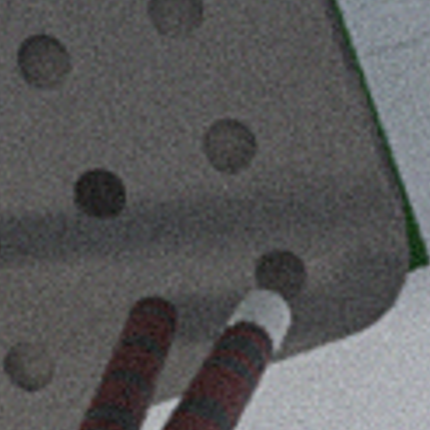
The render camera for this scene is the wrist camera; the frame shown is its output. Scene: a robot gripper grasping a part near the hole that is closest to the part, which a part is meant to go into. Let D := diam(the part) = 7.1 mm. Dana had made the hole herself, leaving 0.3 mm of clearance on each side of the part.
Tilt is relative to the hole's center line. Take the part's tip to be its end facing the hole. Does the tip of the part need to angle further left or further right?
Further left
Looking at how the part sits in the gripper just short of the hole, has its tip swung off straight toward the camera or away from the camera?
Its tip has swung 3° toward the camera.
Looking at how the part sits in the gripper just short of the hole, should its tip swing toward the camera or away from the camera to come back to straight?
Its tip should swing 3° away from the camera.
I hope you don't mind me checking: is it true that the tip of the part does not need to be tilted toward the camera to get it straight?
Yes
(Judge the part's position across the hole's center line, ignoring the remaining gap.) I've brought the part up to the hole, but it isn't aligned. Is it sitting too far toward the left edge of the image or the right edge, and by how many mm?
The left edge, 1 mm
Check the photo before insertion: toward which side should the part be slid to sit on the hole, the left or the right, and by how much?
The right, 1 mm
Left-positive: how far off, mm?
1 mm
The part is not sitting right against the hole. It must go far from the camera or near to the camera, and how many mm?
Near to the camera, by 1 mm.
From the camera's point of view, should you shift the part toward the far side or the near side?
The near side
